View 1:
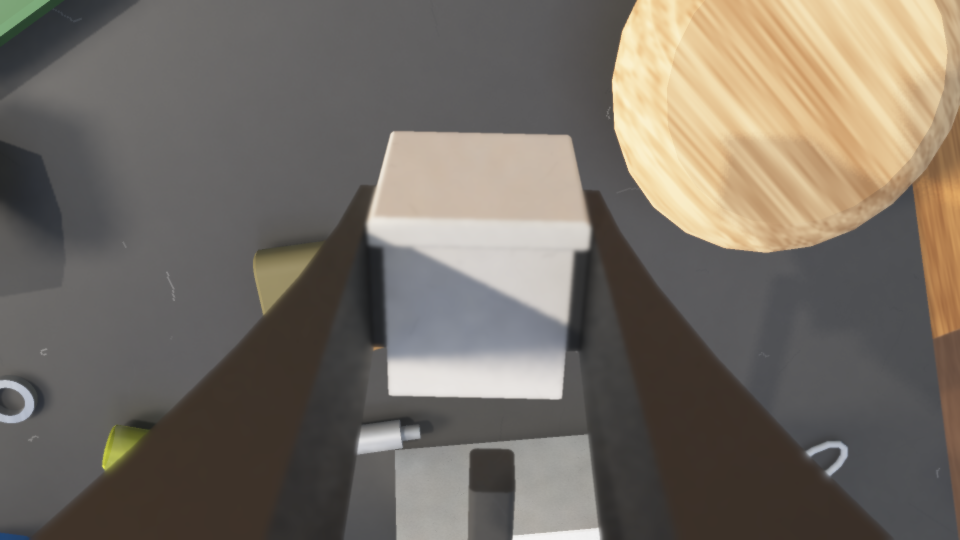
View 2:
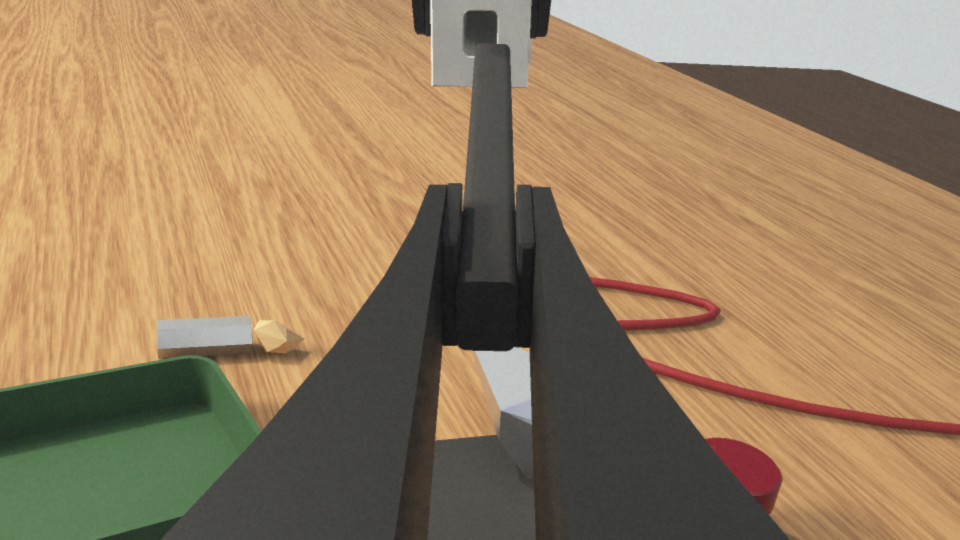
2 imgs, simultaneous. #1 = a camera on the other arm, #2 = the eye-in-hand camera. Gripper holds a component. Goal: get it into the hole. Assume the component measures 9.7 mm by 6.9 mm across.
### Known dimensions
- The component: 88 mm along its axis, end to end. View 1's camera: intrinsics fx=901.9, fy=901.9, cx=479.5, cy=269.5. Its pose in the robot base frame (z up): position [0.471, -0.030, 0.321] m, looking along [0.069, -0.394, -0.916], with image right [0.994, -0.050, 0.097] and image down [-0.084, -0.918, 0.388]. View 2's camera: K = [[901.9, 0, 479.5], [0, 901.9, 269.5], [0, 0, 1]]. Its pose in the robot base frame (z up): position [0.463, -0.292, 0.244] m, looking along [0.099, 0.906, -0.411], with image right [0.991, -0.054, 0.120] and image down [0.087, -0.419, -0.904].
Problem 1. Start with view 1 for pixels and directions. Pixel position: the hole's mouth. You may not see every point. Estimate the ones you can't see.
[476, 344]
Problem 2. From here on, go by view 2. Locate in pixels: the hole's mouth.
[480, 34]
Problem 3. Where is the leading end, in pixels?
[492, 67]
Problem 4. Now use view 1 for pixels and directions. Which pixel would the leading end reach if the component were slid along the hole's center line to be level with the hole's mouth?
[496, 345]
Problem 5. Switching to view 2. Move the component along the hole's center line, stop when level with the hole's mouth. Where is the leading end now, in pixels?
[493, 33]
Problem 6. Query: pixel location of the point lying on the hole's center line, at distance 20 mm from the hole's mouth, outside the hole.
[478, 63]
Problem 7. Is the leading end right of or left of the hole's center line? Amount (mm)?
right, 3 mm
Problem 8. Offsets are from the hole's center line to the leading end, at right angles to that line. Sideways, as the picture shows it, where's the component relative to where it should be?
Too far right
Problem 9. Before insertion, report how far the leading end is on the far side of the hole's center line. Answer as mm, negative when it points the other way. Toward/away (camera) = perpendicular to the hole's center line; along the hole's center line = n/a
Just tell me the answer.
0
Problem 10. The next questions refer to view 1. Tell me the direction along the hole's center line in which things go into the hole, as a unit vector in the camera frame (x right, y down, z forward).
[0.02, -0.87, -0.50]
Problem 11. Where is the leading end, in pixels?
[492, 469]
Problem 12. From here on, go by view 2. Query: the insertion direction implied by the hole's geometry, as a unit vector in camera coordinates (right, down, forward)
[0.02, -0.52, 0.85]
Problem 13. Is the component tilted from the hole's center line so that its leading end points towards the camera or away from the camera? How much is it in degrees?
0°
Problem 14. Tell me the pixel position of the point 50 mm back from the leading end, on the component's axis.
[489, 175]
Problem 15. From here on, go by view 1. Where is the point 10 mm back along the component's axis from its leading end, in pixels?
[490, 518]
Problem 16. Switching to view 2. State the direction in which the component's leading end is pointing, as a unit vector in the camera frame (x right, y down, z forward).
[0.02, -0.52, 0.85]
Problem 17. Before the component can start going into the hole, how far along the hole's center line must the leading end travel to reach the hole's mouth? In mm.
23 mm
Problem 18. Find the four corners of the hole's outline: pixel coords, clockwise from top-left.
[463, 10], [497, 11], [496, 57], [463, 56]
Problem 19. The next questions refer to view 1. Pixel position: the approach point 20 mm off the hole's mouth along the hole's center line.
[473, 454]
